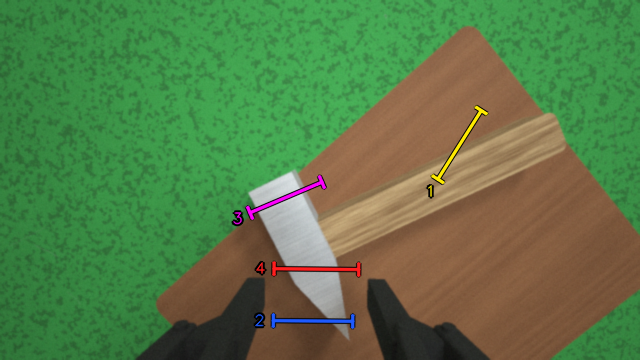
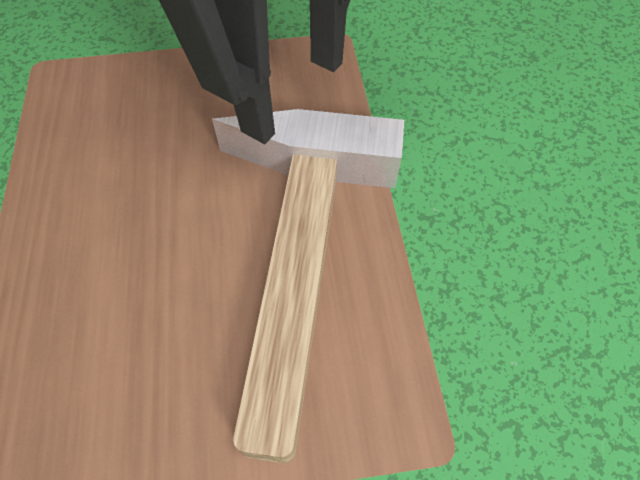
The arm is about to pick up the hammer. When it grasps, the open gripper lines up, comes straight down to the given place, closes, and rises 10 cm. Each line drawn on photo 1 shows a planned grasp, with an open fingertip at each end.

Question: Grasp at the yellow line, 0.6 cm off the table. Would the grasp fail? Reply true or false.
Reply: true
